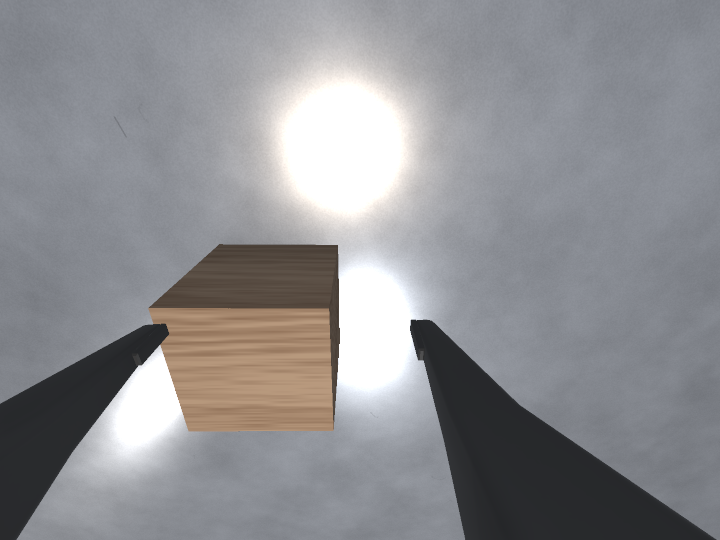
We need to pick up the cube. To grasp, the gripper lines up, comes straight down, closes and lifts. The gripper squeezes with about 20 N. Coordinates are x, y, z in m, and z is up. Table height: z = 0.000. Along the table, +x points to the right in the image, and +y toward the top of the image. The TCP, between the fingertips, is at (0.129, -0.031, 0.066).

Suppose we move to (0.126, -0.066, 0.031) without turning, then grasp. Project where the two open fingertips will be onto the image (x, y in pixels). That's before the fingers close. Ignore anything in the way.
(223, 344) and (386, 341)

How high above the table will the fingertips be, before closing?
0.031 m

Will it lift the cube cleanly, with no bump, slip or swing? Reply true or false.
false

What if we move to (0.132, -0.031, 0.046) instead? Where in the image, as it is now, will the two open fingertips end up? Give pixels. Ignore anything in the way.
(205, 297) and (408, 294)

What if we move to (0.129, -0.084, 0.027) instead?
(238, 370) and (390, 367)

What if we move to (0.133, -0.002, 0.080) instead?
(121, 262) and (443, 257)

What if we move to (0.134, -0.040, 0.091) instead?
(144, 417) and (440, 411)

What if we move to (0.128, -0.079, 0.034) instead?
(228, 372) and (388, 369)

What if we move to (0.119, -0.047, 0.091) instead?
(96, 434) and (381, 428)

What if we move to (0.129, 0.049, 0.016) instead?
(186, 54) and (402, 52)
